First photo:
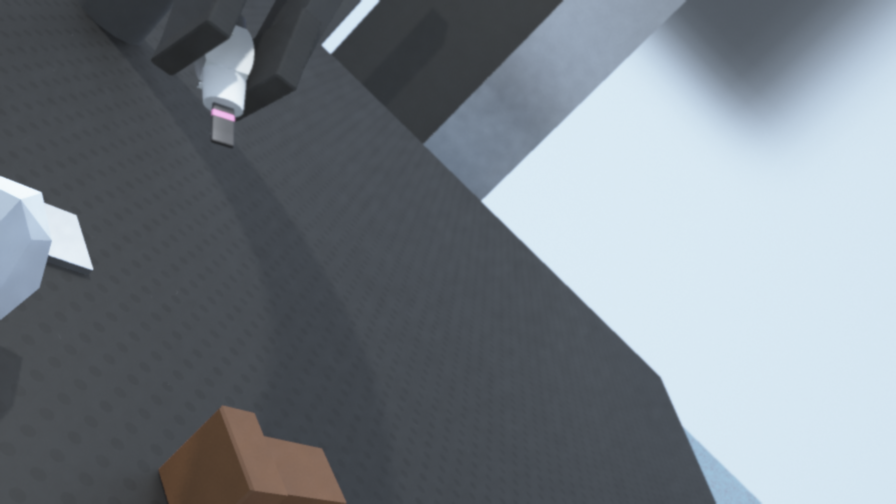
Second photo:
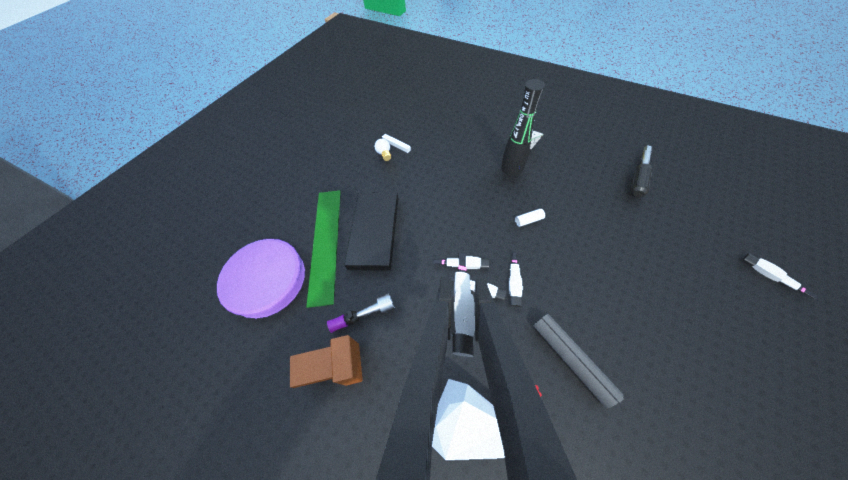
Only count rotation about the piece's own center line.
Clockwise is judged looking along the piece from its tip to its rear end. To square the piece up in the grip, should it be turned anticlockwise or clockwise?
Clockwise
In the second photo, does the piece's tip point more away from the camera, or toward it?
Away
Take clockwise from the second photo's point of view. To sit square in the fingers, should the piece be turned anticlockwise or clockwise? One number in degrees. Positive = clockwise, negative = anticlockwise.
-20
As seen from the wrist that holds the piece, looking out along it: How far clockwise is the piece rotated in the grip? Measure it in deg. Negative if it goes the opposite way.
20
